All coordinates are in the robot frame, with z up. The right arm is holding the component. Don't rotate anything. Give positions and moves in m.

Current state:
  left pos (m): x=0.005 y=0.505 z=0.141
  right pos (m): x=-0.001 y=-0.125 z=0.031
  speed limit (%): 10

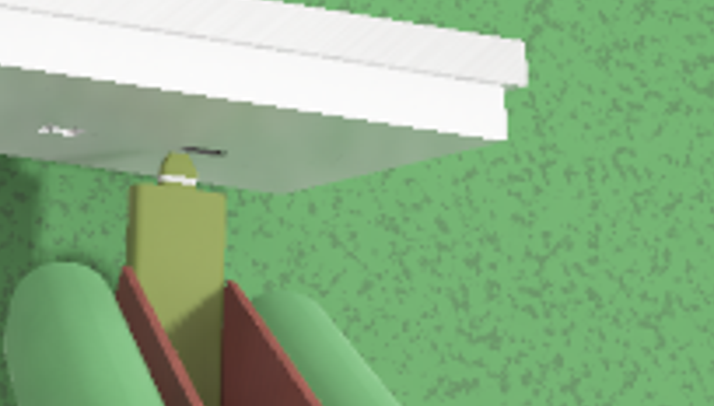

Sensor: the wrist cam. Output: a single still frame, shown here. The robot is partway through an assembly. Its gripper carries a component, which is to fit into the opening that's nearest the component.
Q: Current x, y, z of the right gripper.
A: x=-0.001 y=-0.125 z=0.031
